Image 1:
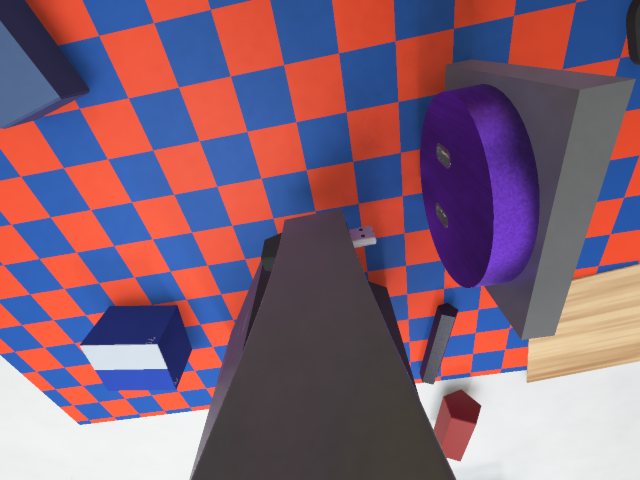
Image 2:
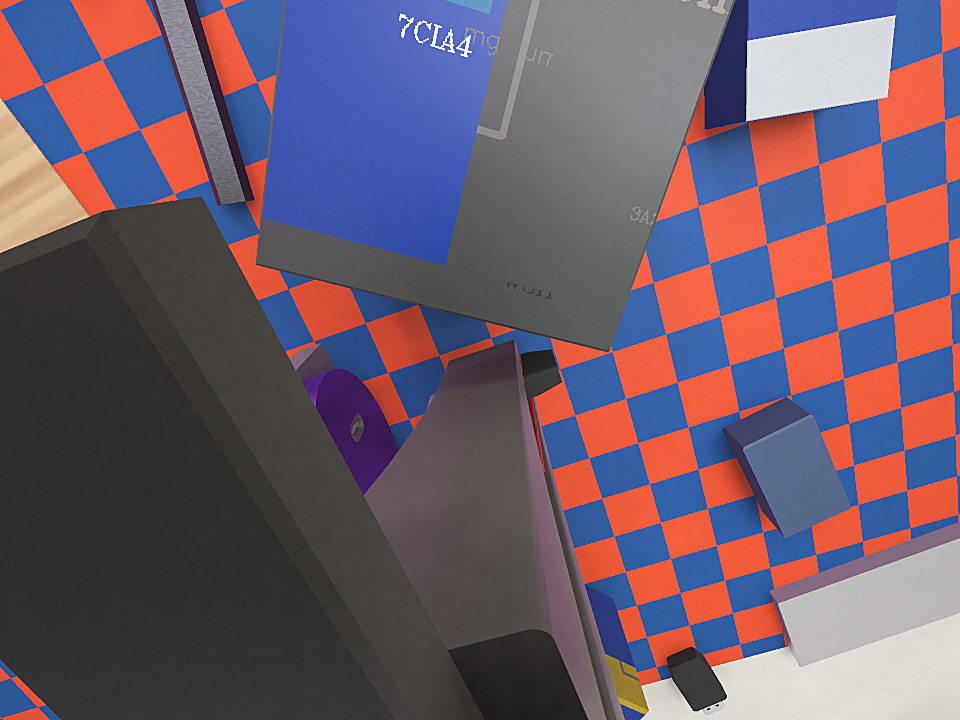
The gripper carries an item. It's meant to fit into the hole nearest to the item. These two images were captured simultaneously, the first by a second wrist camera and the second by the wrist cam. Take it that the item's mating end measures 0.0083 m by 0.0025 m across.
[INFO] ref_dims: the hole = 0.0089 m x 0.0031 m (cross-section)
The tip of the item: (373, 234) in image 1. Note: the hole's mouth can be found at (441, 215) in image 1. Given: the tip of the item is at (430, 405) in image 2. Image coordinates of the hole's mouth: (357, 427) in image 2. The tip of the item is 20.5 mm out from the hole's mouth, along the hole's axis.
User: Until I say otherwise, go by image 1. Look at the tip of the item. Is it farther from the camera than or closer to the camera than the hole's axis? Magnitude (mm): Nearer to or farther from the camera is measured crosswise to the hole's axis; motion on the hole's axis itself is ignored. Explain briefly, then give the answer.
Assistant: Image 1: tip at (373, 234), hole at (441, 215)
Image 2: tip at (430, 405), hole at (357, 427)
Let g be the gap along the axis, d the offset away from image 1's camera, and s the offset downward in image 1
s ≈ 2.3 mm
In image 1 it looks 18.9 mm out along the axis: 0.96 g + 0.29 d = 18.9
In image 2 it looks 0.7 mm across the axis (down is positive): -0.81 d - 0.59 s = 0.7
Solving: g = 20.5 mm, d = -2.5 mm
Answer: 2.5 mm closer

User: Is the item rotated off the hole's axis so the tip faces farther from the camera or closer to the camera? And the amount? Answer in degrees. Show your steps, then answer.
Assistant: Tip at (373, 234)
30 mm back along its center line: (273, 253)
If it were straight, that would be at (273, 251)
The difference has a component of 0.7 px closer to the camera
At about 0.8 px/mm, that's 0.7 / 0.8 = 0.9 mm
Its tail end leans asin(0.9 / 30) = 2° that way, so its tip points farther from the camera
Answer: 2° farther

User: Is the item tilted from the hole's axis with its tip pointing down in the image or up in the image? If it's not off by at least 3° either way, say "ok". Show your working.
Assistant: Tip at (373, 234)
30 mm back along its center line: (273, 253)
If it were straight, that would be at (273, 251)
The difference has a component of 2.1 px down in the image
At about 3.37 px/mm, that's 2.1 / 3.37 = 0.6 mm
Its tail end leans asin(0.6 / 30) = 1° that way, so its tip points up in the image
Answer: ok

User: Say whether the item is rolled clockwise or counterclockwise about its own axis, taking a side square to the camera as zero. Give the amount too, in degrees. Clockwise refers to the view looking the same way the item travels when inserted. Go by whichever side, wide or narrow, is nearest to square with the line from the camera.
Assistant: 31° clockwise
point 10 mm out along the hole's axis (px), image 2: (393, 415)
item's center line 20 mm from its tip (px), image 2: (507, 381)
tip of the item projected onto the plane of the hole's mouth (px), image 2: (353, 431)
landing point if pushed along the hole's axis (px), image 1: (445, 222)

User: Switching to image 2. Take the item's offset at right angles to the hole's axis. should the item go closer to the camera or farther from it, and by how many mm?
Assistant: farther from the camera, 3.3 mm

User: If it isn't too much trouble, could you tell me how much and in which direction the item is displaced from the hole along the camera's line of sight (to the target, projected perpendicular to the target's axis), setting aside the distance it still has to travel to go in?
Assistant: 3.3 mm toward the camera

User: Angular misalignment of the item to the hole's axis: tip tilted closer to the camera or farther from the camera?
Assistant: farther
